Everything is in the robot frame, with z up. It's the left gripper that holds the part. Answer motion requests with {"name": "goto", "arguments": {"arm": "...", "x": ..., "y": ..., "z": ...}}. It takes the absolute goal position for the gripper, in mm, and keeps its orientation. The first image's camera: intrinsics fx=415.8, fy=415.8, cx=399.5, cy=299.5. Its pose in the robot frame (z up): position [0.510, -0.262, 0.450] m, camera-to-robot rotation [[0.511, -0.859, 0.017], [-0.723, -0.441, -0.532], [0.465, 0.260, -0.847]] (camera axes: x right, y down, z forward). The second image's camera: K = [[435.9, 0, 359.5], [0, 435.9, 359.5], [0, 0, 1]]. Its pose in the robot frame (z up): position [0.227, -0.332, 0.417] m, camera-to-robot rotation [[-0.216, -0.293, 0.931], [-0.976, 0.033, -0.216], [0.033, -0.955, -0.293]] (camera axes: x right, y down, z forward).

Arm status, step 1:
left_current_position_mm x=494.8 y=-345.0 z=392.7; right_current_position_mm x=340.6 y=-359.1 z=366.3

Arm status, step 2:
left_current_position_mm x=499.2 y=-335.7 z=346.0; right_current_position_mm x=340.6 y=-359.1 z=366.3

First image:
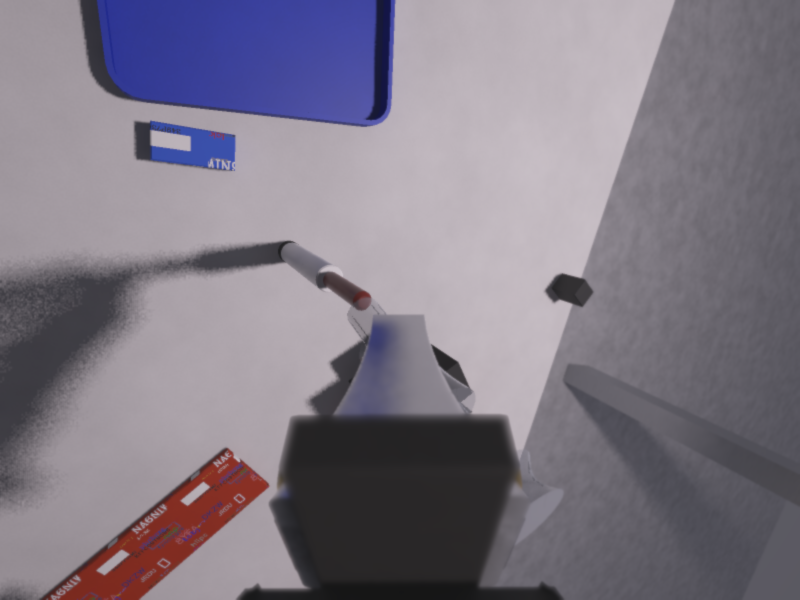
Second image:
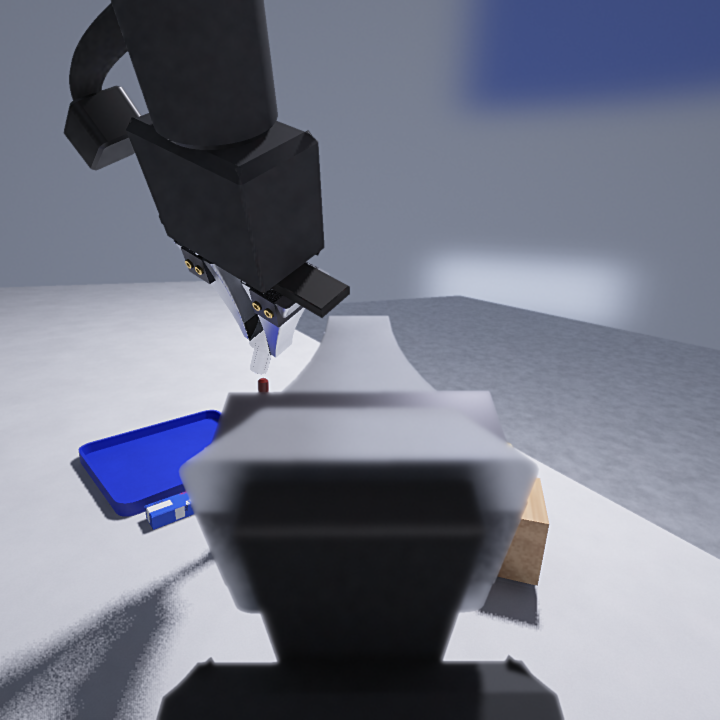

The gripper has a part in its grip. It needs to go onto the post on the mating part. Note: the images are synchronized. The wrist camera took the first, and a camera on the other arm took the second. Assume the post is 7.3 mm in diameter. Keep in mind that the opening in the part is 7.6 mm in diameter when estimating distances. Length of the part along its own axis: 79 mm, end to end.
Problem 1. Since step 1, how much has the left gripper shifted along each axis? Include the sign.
x=4.4 y=9.3 z=-46.7
